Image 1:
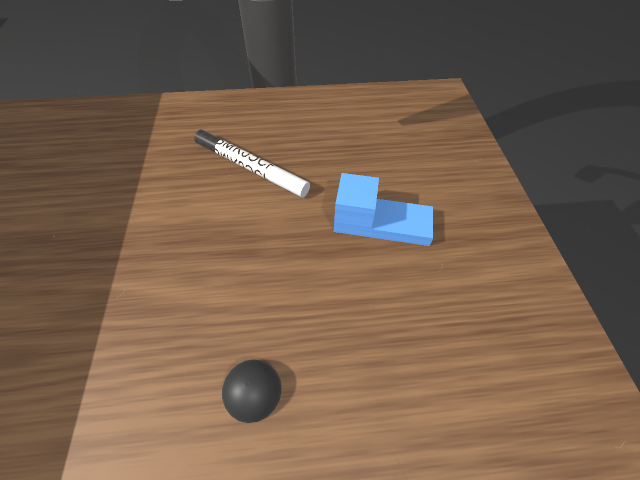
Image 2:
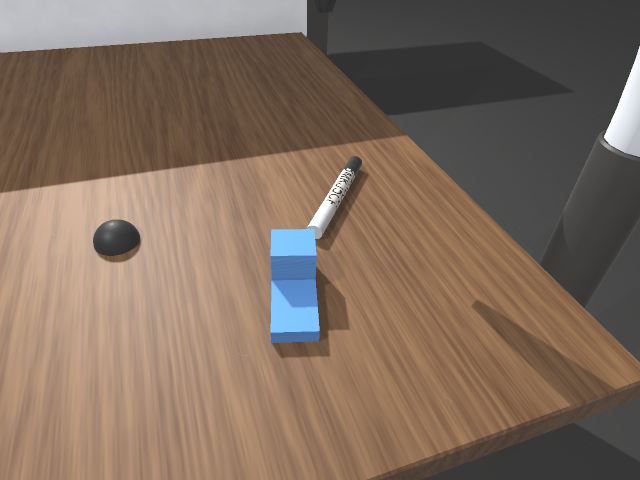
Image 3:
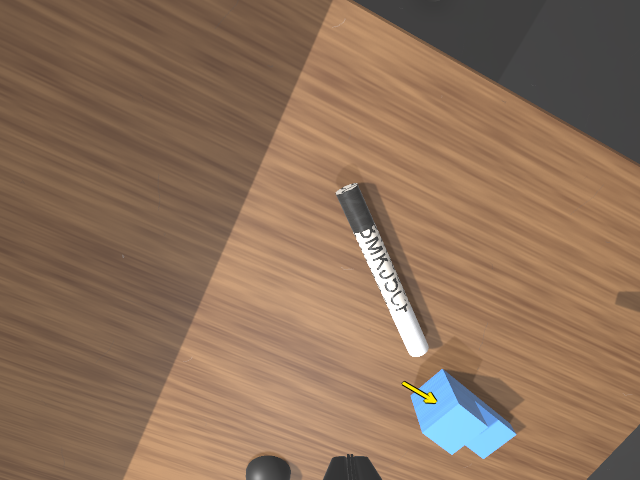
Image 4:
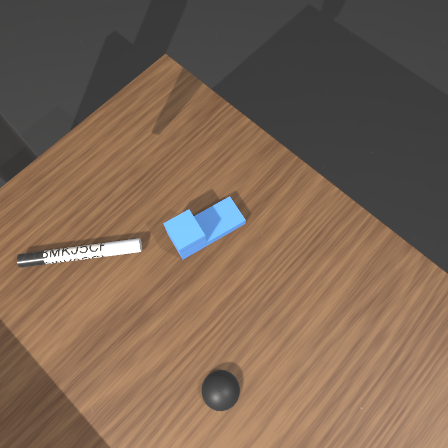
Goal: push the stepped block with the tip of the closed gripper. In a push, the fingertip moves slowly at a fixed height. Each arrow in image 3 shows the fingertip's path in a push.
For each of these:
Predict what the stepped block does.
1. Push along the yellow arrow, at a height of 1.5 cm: It slides along with almost no turn.
